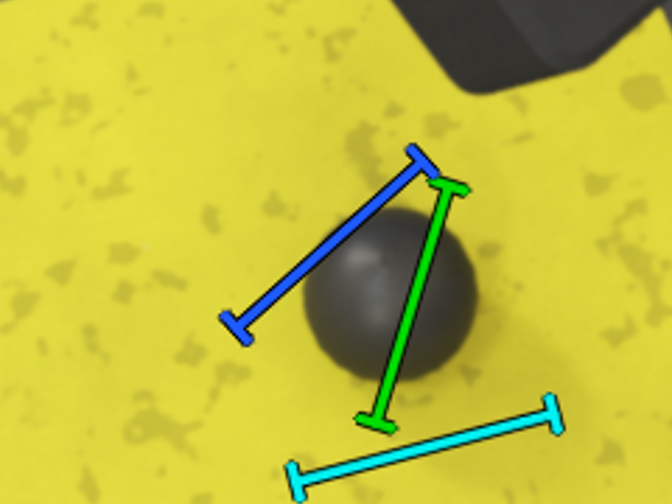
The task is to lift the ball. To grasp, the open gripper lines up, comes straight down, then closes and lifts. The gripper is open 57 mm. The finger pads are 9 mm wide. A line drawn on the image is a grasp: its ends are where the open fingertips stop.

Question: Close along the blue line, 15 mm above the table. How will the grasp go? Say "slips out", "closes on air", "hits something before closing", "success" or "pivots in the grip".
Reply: slips out
